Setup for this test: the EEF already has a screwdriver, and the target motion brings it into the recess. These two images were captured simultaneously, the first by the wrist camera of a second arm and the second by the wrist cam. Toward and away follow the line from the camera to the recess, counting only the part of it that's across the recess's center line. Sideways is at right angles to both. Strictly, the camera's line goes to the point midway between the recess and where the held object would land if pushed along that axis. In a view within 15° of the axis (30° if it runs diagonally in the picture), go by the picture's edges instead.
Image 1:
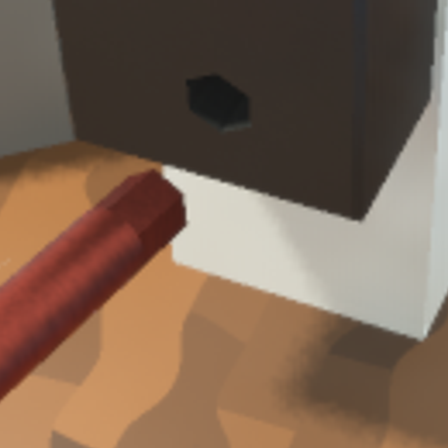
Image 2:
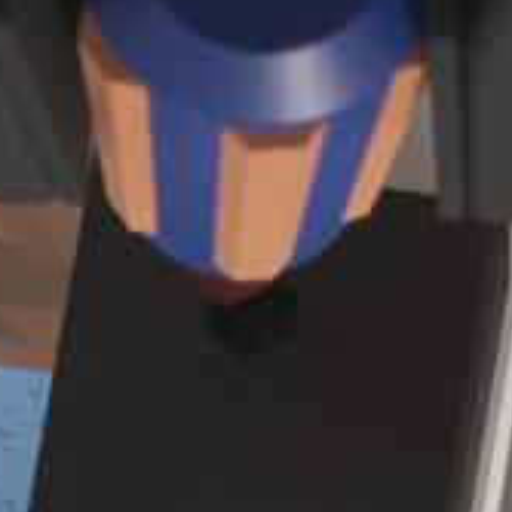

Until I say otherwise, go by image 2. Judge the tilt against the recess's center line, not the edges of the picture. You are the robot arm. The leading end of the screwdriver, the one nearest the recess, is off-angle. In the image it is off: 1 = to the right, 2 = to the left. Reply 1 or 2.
2

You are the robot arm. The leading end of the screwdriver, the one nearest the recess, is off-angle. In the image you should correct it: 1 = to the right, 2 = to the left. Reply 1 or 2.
1

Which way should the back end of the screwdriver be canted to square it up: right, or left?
It should be canted left.

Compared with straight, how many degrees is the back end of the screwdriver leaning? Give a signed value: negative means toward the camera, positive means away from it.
-11°

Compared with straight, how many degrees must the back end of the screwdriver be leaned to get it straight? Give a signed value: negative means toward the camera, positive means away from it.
+11°

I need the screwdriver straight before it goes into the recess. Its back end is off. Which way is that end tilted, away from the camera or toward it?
Toward the camera.

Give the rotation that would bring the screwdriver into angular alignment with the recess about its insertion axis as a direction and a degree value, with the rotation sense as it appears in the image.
clockwise 7 deg

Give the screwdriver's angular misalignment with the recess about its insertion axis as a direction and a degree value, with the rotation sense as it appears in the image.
anticlockwise 7 deg

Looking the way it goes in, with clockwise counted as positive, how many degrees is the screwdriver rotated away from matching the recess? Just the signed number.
-7
